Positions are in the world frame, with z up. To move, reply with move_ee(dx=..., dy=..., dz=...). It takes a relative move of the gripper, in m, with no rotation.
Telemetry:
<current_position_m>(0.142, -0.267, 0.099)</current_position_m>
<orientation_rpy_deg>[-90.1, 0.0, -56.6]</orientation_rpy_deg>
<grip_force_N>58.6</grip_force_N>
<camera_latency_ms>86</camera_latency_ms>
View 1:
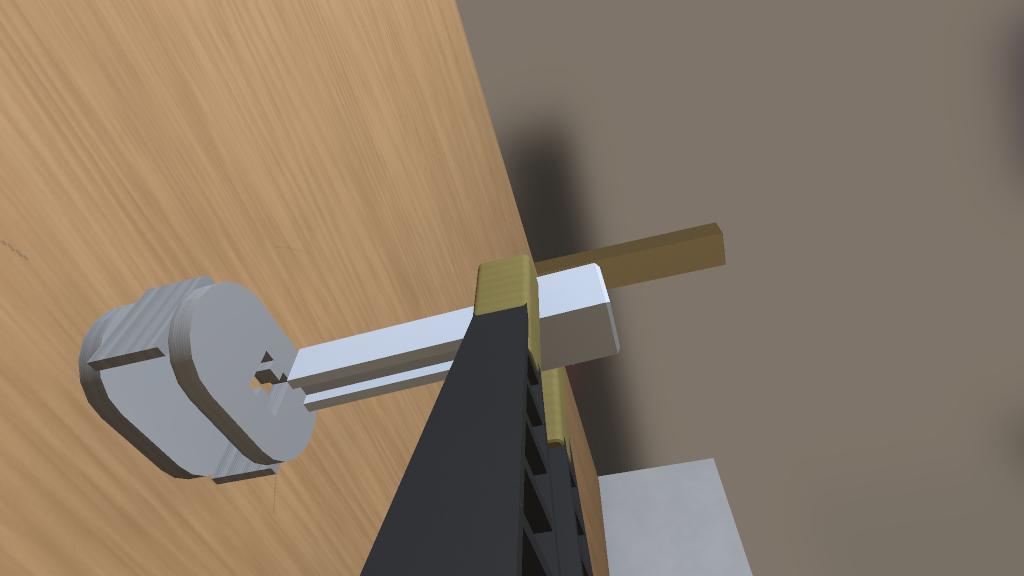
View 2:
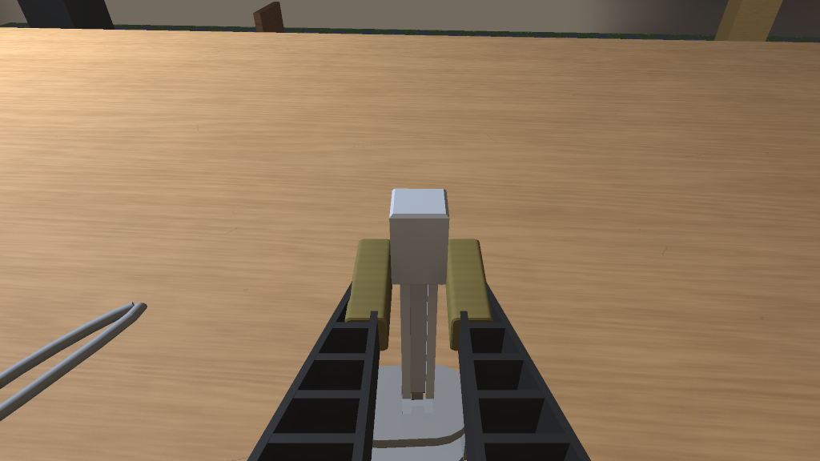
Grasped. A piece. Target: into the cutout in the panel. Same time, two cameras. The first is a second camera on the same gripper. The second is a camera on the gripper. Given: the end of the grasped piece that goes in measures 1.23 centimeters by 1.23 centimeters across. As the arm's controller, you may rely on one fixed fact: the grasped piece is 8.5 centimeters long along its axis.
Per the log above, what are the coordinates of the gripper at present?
(0.142, -0.267, 0.099)
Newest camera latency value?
86 ms
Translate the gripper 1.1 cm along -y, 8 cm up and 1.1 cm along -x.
move_ee(dx=-0.011, dy=-0.011, dz=0.080)
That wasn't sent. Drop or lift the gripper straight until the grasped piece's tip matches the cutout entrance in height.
move_ee(dx=0.000, dy=0.000, dz=-0.010)
